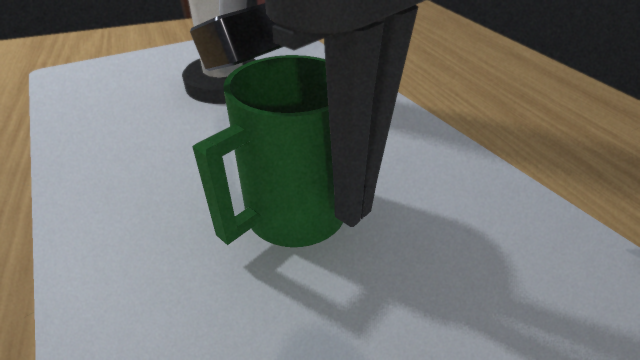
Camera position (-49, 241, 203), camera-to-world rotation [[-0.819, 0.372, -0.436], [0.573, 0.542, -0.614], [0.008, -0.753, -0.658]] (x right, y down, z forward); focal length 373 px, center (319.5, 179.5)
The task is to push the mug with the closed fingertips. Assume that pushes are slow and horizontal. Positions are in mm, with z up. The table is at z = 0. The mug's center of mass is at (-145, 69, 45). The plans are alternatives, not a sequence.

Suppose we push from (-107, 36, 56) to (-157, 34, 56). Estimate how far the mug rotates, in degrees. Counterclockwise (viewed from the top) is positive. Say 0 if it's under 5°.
-33

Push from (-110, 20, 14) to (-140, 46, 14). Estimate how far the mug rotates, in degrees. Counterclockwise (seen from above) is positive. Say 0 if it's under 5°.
-25
